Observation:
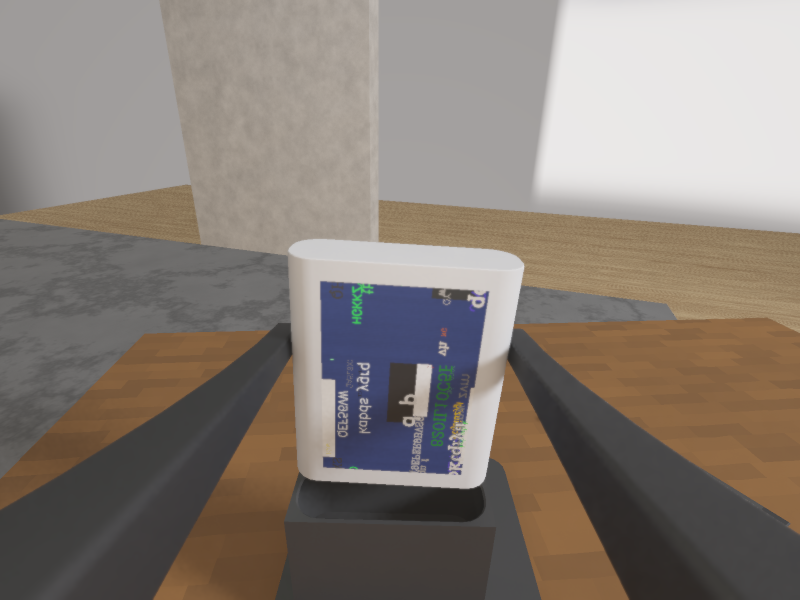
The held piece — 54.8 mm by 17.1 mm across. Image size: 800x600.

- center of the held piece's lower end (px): (392, 462)
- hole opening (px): (391, 491)
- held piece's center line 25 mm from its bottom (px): (396, 391)
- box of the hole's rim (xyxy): [298, 467, 483, 520]
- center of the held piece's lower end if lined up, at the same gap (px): (391, 462)
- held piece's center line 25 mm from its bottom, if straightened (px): (393, 391)
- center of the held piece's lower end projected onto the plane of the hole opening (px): (391, 491)

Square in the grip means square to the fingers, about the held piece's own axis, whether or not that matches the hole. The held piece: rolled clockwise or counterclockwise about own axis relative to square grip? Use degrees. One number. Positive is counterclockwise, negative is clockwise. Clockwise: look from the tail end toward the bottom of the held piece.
0.0

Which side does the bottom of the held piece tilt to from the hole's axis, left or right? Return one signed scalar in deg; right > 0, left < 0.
-2.2

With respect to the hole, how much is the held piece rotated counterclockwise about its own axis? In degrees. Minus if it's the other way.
0.0
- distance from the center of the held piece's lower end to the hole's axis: 0.1 mm
